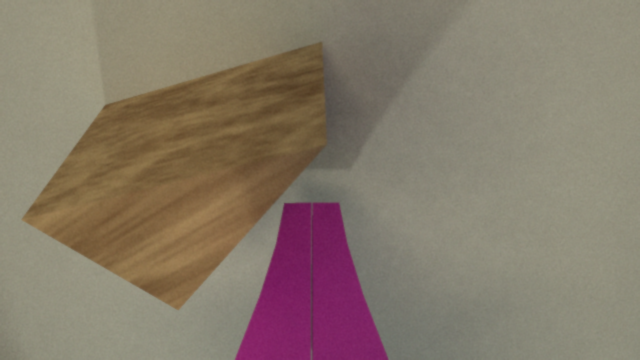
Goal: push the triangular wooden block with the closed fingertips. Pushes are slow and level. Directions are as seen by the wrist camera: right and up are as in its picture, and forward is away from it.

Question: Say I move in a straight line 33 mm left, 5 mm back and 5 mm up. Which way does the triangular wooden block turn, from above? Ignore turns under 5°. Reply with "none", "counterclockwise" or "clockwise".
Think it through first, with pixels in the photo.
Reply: The push goes from (311, 226) to (162, 206).
In the photo, it goes mostly left.
The center of mass is at (192, 168). Projected to the push's height, it's at (195, 158).
The push's line passes below the center of mass.
Pushing left, below the center of mass, turns it clockwise.
Answer: clockwise
